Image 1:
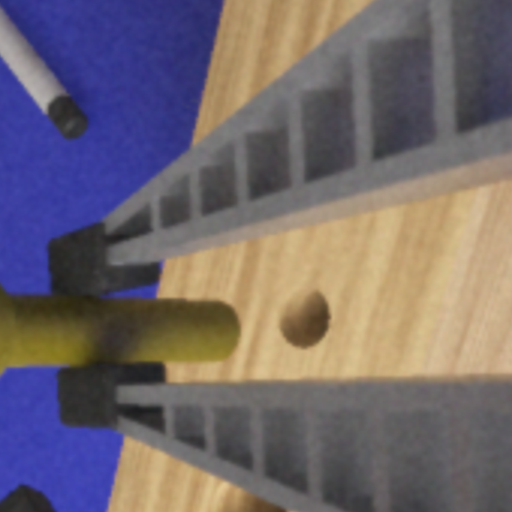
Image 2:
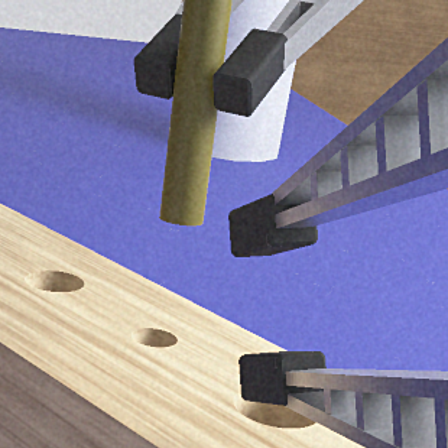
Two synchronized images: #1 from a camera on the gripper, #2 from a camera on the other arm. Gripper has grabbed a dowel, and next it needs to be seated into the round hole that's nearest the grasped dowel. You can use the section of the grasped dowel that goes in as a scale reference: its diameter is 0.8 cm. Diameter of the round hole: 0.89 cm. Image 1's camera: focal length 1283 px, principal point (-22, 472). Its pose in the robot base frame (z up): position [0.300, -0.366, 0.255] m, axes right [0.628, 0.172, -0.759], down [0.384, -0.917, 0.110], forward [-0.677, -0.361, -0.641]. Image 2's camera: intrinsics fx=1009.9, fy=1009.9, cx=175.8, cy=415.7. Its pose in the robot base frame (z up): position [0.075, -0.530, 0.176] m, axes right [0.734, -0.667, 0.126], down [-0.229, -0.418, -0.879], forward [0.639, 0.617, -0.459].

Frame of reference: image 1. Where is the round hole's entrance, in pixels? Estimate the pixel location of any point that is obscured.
(303, 317)
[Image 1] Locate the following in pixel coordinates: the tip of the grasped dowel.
(214, 331)
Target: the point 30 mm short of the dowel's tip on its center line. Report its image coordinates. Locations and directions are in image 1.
(56, 330)
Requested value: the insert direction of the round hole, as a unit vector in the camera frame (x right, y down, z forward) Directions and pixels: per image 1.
[0.76, -0.11, 0.64]
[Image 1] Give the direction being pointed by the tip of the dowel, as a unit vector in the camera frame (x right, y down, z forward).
[0.72, -0.07, 0.69]
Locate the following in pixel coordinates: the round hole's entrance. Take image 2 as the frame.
(154, 337)
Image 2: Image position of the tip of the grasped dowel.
(181, 220)
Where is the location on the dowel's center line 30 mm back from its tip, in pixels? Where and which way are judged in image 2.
(202, 44)
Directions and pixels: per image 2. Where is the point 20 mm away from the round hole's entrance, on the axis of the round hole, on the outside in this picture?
(167, 235)
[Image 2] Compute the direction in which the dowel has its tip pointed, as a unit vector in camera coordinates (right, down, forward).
[-0.12, 0.91, 0.39]
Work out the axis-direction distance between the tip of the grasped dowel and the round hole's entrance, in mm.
22.7 mm
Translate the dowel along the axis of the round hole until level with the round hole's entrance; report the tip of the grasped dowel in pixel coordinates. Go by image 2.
(165, 335)
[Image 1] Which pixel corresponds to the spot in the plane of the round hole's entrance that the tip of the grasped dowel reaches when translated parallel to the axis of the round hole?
(318, 324)
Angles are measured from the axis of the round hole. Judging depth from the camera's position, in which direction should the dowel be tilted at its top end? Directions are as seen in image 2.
Toward the camera's position
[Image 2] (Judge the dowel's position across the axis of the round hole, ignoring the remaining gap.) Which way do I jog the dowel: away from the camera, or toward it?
toward
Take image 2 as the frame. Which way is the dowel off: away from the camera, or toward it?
away
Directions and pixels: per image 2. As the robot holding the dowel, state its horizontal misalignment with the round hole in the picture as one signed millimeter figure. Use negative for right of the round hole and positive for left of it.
-2.1 mm
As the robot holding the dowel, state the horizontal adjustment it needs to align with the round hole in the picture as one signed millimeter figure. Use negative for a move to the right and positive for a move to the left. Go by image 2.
+2.1 mm
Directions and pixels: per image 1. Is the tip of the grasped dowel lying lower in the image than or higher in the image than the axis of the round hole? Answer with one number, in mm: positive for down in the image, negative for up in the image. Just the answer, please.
1.2
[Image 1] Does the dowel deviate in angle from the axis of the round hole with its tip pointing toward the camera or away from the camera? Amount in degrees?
away, 3°
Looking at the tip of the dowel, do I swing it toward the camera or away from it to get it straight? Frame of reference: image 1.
Toward
